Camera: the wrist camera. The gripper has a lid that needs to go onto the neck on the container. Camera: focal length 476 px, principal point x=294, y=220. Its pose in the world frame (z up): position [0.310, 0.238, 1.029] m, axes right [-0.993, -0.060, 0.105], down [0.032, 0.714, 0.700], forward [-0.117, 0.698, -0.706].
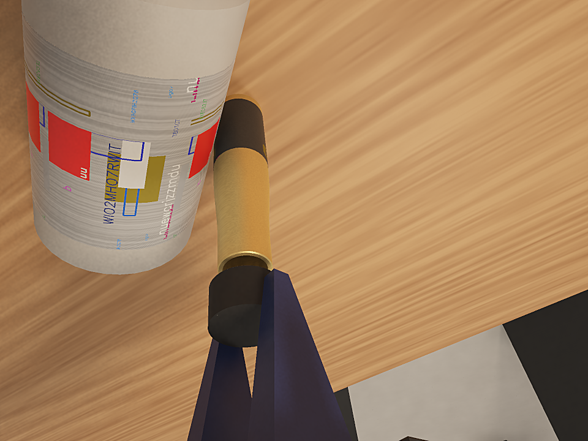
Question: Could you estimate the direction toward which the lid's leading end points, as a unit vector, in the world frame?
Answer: [0.00, 0.00, -1.00]
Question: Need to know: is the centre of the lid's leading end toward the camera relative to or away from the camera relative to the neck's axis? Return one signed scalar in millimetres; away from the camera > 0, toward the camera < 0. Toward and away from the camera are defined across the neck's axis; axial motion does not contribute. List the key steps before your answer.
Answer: Leading end at x=245, y=288, neck at x=245, y=270
Gap along the axis ≈ 6.4 mm
Pushed straight on, it lands at x=245, y=271
Its miss has a component of 1.4 px away from the camera
Scale that way ≈ 2.03 px/mm
Offset = 1.4 / 2.03 = 0.7 mm
Final answer: 0.7
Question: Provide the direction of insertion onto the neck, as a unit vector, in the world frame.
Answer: [0.00, 0.00, -1.00]
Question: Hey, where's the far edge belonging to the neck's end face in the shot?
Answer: x=246, y=287
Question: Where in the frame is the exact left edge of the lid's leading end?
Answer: x=209, y=290
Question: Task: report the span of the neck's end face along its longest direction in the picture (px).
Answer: 56 px
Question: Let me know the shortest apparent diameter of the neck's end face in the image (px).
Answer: 35 px
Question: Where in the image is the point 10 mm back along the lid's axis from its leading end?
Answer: x=246, y=315
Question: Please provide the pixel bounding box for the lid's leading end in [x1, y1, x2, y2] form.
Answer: [208, 264, 281, 309]
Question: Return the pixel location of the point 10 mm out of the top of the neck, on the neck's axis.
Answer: x=246, y=296
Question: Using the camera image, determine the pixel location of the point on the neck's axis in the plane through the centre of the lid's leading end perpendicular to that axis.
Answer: x=246, y=286
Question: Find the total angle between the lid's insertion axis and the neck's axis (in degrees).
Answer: 0°
